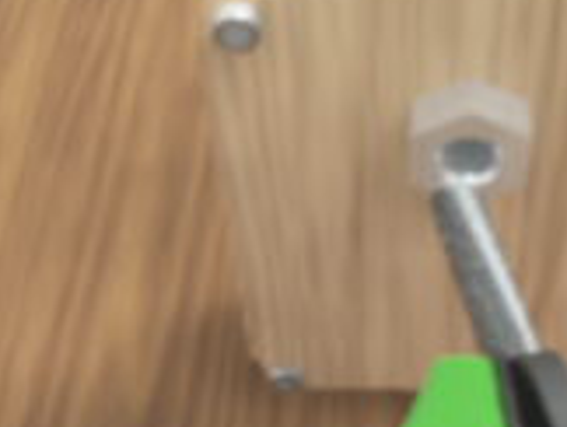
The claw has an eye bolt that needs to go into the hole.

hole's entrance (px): (469, 161)
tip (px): (452, 195)
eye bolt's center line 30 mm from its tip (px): (531, 408)
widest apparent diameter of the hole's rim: 58 px
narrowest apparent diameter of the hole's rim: 40 px
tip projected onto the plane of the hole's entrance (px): (451, 139)
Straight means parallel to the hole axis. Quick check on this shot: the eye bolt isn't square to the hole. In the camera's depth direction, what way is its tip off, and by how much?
Away from the camera, 2°
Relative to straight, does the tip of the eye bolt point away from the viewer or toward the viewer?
away
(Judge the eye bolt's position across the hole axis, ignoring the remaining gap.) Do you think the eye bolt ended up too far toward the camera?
Yes
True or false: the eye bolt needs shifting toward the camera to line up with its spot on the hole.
False
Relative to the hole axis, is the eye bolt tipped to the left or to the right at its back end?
right
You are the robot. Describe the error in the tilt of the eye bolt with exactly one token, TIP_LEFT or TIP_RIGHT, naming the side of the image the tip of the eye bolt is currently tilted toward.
TIP_LEFT
